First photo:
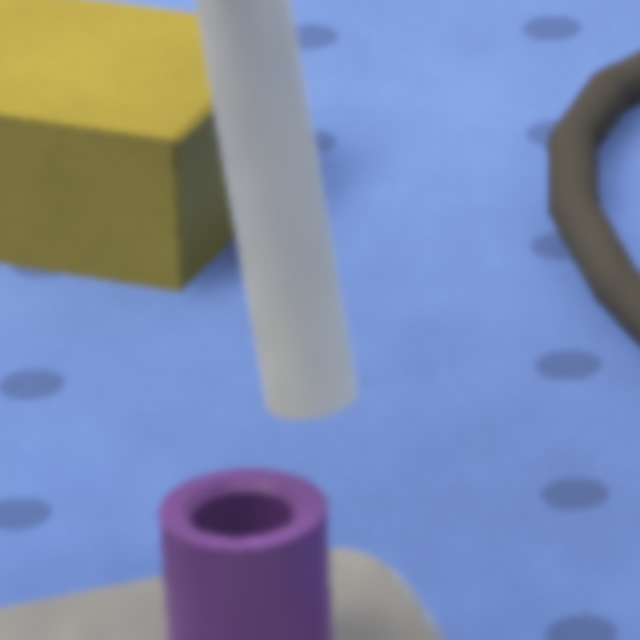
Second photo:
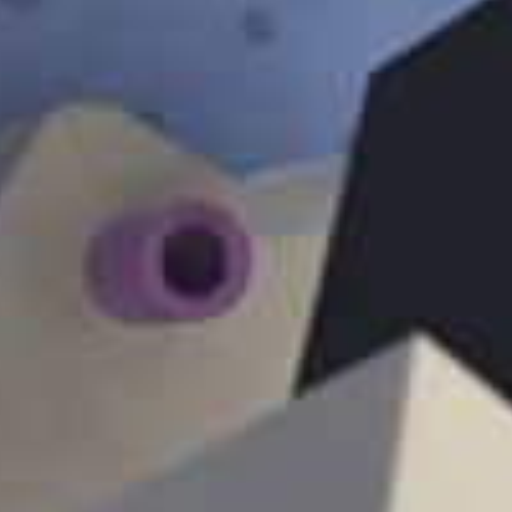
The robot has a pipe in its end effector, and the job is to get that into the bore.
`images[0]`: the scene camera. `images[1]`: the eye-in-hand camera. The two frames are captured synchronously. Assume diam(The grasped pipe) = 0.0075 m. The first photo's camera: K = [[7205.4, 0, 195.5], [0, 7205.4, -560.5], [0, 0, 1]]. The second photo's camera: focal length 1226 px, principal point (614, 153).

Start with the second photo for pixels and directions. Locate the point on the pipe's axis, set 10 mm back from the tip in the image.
(307, 199)

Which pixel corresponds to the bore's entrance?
(198, 260)

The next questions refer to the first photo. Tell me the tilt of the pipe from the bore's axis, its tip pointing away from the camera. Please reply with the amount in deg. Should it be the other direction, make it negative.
-3

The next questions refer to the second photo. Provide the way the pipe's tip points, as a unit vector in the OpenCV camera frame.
[-0.65, 0.10, 0.75]

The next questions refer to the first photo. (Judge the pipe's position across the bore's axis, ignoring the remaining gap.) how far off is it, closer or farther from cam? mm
farther, 1.4 mm

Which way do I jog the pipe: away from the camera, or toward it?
toward

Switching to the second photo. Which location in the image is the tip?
(265, 205)

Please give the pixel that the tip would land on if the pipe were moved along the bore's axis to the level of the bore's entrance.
(223, 213)

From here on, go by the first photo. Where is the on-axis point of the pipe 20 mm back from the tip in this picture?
(272, 170)

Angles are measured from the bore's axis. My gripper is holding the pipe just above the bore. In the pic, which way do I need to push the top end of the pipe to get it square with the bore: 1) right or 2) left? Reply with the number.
1

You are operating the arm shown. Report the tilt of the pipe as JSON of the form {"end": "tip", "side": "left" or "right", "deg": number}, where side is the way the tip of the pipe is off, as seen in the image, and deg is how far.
{"end": "tip", "side": "right", "deg": 6}

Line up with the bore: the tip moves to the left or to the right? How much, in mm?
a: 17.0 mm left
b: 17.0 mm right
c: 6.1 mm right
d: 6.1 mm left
d

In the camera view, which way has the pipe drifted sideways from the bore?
To the right

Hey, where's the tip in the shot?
(311, 398)

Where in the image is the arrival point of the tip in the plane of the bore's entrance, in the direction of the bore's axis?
(317, 495)

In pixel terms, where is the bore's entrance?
(242, 508)

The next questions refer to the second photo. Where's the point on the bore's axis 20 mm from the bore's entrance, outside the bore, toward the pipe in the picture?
(299, 246)

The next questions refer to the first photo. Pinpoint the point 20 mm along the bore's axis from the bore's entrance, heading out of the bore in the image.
(229, 285)
